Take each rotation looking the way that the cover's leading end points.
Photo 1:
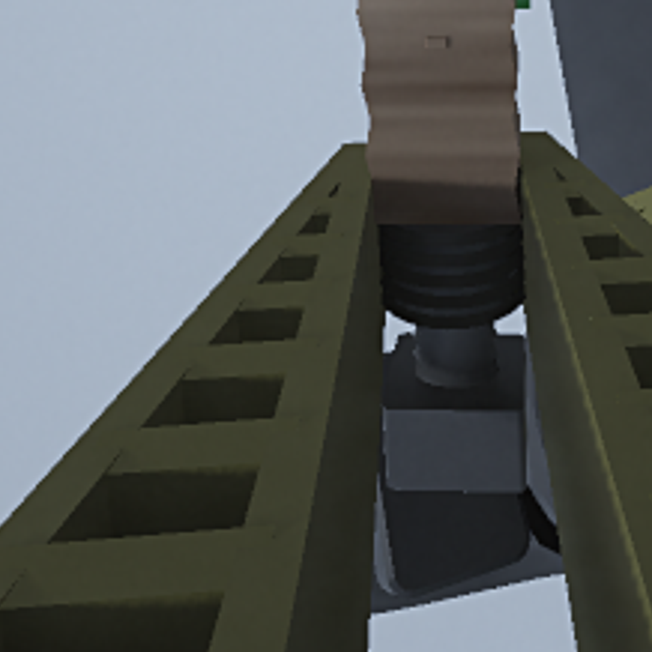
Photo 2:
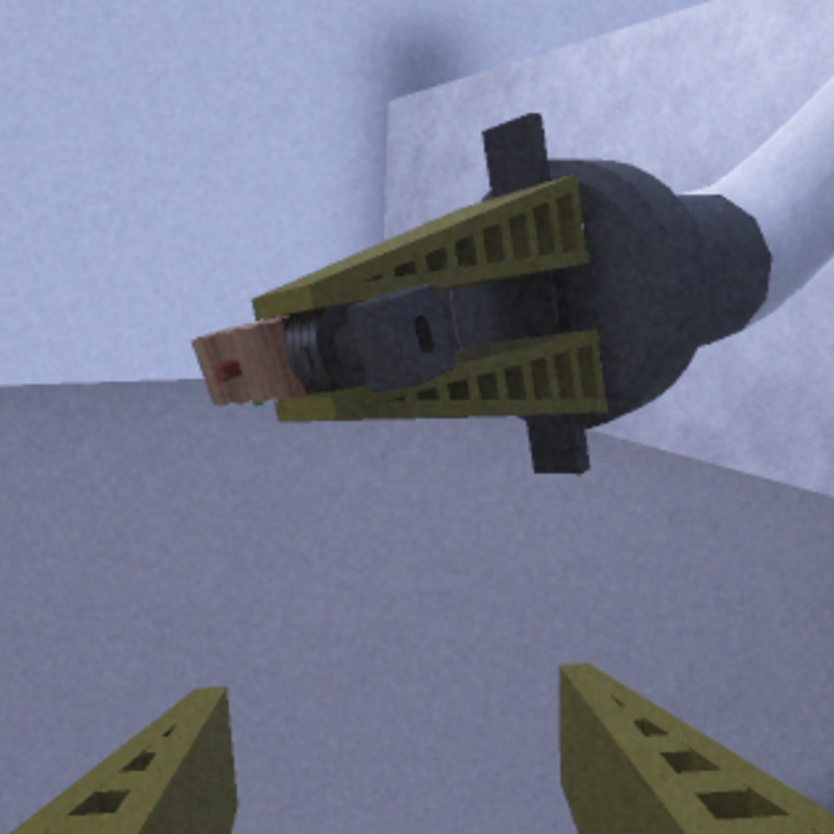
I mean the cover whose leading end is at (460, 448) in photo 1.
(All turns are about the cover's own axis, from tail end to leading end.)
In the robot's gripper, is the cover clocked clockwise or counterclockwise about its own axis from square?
Clockwise
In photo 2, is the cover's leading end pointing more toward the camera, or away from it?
Toward
